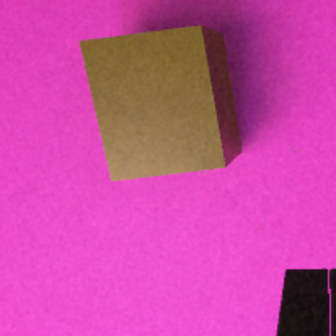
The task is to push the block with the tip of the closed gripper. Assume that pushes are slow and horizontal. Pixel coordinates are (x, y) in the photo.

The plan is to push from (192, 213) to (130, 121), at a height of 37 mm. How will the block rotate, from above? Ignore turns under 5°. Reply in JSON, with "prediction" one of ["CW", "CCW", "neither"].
{"prediction": "CW"}
